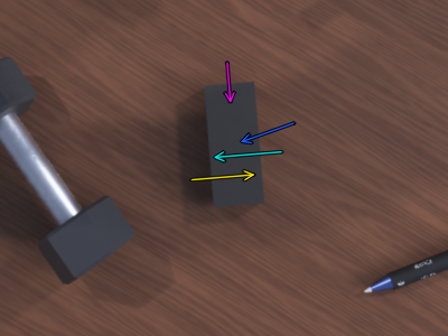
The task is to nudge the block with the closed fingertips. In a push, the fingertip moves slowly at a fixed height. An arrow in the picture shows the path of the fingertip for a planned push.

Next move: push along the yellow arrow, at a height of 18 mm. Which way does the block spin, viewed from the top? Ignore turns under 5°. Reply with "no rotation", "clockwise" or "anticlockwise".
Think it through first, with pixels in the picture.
The push goes from [191, 179] to [253, 174].
In the picture, it goes mostly right.
The center of mass is at [233, 144].
The push's line passes below the center of mass.
Pushing right, below the center of mass, turns it counterclockwise.
Answer: anticlockwise
